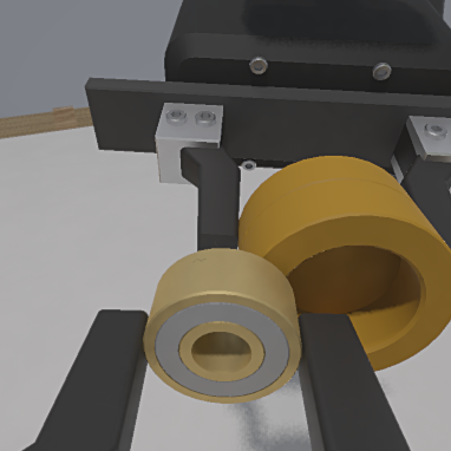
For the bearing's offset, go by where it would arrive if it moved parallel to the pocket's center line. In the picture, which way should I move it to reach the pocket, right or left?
right

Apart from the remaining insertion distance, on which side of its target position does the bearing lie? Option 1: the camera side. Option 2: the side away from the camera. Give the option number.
1

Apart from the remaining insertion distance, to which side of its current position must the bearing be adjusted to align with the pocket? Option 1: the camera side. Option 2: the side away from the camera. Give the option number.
2

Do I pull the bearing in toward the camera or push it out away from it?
Push it out away from the camera, 5 mm.

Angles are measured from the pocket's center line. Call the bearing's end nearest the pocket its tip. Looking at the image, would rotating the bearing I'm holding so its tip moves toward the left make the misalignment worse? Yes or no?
No

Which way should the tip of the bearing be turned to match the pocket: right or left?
Left
